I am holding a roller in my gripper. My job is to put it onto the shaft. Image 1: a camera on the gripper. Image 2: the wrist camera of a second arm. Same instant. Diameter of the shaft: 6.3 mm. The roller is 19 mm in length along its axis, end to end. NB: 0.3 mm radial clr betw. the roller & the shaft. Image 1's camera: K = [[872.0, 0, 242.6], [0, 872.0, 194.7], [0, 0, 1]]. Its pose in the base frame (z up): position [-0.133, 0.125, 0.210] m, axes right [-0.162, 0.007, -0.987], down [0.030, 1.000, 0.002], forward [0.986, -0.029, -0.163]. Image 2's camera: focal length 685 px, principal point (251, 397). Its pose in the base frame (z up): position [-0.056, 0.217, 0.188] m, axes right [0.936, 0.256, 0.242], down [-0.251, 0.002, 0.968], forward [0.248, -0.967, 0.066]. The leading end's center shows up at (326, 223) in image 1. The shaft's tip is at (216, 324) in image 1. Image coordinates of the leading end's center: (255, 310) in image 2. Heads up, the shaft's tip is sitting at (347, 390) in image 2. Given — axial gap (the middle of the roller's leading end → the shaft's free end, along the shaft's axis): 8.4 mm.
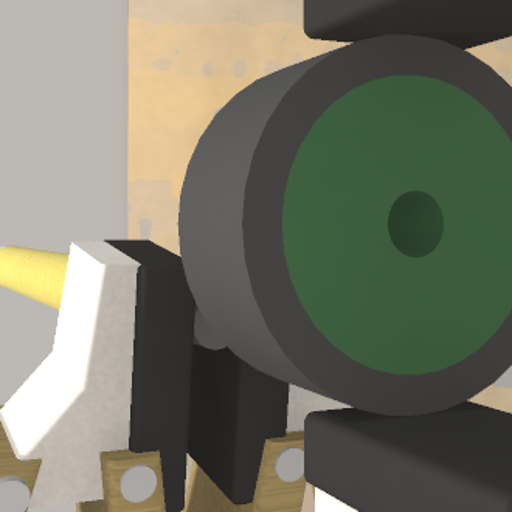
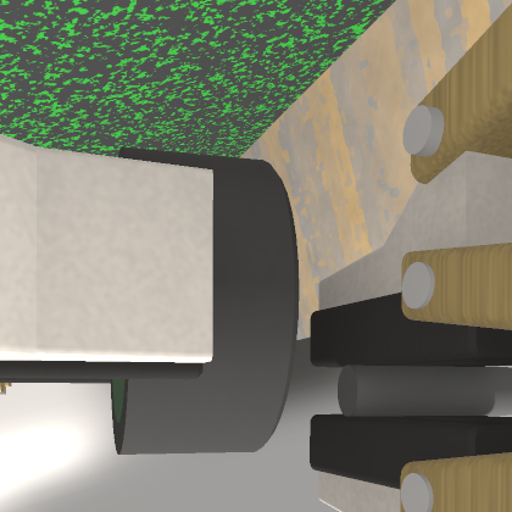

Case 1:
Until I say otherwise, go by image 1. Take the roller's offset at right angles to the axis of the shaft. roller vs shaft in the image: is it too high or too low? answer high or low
high
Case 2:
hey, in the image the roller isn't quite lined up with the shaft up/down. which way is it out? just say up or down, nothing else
up
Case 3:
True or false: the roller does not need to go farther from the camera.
True
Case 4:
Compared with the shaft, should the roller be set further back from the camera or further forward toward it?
Further forward
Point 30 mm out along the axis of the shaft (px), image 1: (337, 357)
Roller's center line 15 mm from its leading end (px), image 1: (396, 223)
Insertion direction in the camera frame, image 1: [-0.41, 0.03, 0.91]
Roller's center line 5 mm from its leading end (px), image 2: (219, 308)
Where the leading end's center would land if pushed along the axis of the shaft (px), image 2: (312, 312)
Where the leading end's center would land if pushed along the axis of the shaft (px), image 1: (295, 223)
